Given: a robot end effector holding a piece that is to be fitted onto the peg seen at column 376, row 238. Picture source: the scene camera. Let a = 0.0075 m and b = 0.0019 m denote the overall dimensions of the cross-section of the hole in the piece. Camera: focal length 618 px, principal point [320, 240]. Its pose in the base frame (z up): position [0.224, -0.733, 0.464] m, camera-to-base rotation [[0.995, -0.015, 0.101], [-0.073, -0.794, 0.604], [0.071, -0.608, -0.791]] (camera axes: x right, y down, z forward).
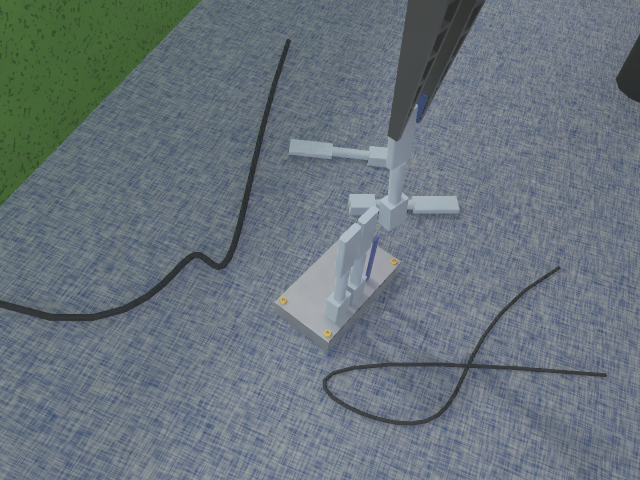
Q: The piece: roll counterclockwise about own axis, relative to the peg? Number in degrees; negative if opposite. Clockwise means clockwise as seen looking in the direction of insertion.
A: -13
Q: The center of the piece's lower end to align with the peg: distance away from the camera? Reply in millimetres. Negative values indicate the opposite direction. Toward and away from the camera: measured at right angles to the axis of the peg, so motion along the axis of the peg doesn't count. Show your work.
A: Bottom at [391, 220], peg at [376, 238]
Gap along the axis ≈ 30.5 mm
Pushed straight on, it lands at [385, 244]
Its miss has a component of 4.2 px toward the camera
Scale that way ≈ 0.98 px/mm
Offset = 4.2 / 0.98 = 4.3 mm
Answer: 4.3
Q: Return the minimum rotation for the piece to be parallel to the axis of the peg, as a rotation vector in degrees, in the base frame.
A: [0, 5, 0]
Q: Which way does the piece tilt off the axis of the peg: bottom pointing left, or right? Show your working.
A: Bottom at [391, 220]
50 mm back along its center line: [396, 175]
If it were straight, that would be at [403, 175]
The difference has a component of 6.4 px left
At about 1.45 px/mm, that's 6.4 / 1.45 = 4.4 mm
Its top leans asin(4.4 / 50) = 5° that way, so its bottom points right
Answer: Right
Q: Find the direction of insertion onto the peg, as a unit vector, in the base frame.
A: [0.00, 0.00, -1.00]
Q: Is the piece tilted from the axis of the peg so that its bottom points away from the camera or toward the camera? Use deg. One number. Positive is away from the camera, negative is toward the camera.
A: 2
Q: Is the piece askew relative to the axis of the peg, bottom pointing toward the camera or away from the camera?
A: Away
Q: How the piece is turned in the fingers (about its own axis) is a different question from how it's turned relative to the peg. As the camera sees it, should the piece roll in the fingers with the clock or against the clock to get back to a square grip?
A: against the clock
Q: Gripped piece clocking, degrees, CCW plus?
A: -13°
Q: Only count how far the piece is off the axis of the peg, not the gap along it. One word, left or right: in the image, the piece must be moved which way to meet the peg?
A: left
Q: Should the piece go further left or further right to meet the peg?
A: left
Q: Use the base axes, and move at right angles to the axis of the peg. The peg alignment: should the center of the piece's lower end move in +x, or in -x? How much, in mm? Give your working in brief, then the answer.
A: Move right ≈ -8.3 mm, along [0.95, -0.32, 0.00]
Move away from the camera ≈ 4.3 mm, along [0.32, 0.95, 0.00]
x: -8.3 × 0.95 + 4.3 × 0.32 = -6.5 mm
Answer: -x, 6.5 mm
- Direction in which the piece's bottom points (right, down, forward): [0.02, 0.60, 0.80]
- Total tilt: 5°
